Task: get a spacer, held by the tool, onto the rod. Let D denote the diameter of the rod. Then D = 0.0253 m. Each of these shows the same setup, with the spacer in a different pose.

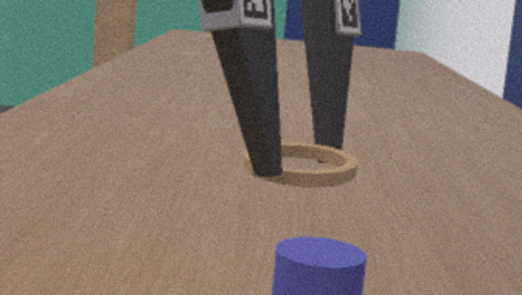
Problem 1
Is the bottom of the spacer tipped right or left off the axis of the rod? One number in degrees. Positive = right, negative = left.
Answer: 1
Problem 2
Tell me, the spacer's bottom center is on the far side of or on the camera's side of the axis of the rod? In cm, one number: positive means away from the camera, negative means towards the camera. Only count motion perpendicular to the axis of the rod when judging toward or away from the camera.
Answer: 1.64

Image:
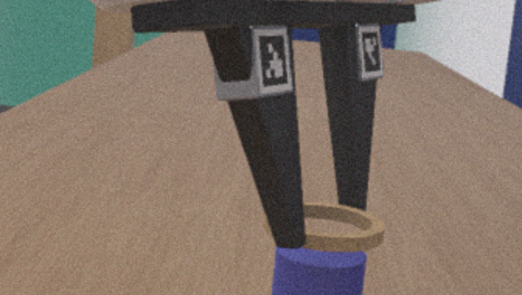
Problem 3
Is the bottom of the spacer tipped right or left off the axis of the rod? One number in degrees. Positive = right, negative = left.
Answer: 0
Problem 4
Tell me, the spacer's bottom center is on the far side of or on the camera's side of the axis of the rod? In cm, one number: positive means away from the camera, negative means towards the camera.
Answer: 0.00

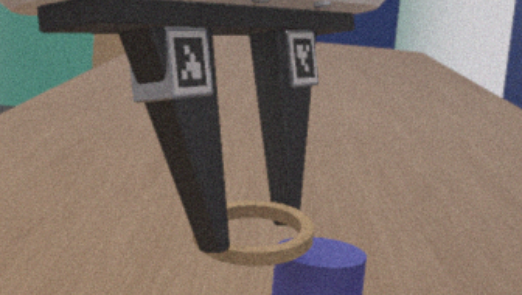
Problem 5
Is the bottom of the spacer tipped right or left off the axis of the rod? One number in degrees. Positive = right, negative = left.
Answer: 3
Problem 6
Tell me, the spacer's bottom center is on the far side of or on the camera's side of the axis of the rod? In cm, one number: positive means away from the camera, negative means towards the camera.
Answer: -0.26

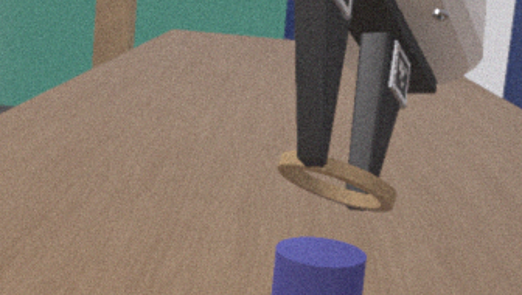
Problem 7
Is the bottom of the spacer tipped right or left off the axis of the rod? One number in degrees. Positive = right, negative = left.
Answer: -13
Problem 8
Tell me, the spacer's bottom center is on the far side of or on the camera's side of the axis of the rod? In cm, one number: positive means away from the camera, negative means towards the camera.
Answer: -0.14

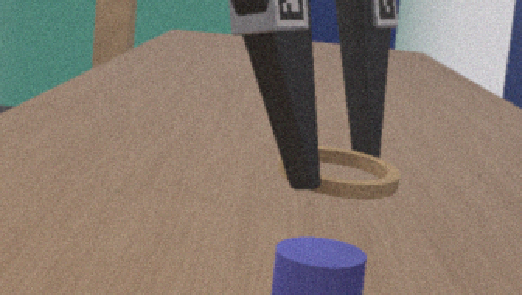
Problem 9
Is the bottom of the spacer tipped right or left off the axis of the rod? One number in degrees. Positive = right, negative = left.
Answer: -4
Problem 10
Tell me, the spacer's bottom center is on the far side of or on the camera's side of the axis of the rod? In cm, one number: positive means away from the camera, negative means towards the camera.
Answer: -0.11

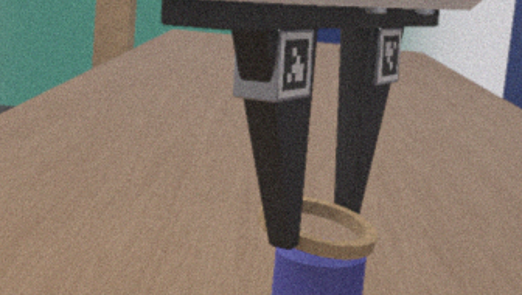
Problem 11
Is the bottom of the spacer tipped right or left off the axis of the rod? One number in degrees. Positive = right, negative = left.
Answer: -9
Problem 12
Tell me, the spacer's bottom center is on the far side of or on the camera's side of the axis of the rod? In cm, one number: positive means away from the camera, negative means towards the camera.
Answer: 0.02

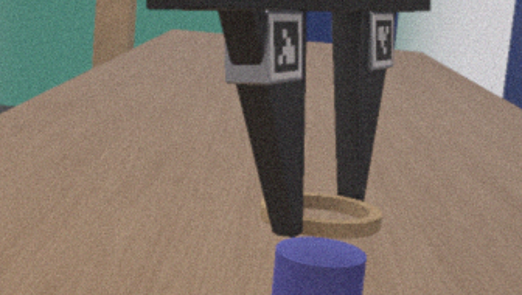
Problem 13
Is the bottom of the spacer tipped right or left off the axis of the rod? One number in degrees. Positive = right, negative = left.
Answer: 0
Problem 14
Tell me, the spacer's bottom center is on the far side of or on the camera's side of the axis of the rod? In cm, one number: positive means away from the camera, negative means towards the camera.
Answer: -0.24

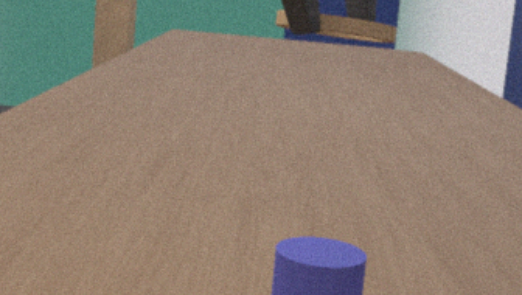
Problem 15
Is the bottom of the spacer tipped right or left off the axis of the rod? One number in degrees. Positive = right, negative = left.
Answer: -3
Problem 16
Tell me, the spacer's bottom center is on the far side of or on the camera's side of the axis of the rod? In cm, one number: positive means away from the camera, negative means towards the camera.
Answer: 0.74
